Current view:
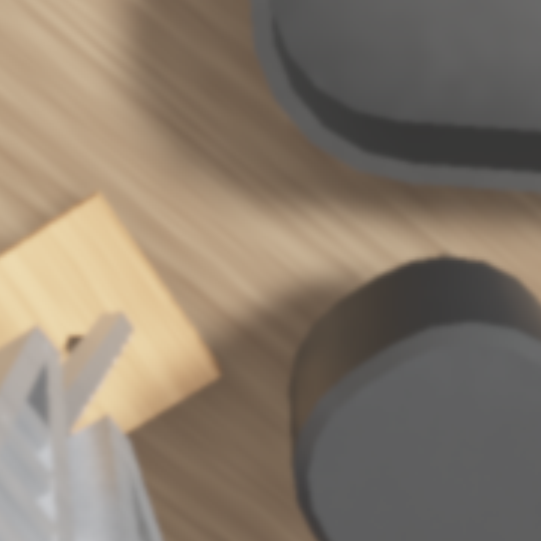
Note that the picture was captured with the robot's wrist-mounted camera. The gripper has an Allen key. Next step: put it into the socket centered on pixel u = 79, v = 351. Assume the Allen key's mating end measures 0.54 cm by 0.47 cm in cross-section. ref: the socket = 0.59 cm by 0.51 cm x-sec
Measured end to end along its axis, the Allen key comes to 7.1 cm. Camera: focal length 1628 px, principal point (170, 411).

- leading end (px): (114, 329)
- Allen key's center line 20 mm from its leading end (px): (89, 364)
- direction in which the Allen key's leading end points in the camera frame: [0.11, -0.25, 0.96]
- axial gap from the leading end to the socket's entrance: 32.0 mm
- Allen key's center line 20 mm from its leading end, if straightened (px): (100, 386)
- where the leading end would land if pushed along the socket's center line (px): (132, 256)
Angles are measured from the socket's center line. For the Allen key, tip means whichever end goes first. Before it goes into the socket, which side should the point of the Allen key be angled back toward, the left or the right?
It should be angled back toward the left.
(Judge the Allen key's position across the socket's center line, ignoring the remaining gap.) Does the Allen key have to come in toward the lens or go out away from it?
out
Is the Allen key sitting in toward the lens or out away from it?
in
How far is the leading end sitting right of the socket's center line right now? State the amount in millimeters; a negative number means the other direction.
+3.9
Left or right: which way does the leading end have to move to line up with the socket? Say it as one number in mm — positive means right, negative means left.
-3.9
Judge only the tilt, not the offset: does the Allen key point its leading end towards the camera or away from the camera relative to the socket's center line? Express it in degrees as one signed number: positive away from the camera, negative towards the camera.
+6
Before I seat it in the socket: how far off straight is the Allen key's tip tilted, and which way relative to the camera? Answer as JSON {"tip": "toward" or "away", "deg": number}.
{"tip": "away", "deg": 6}
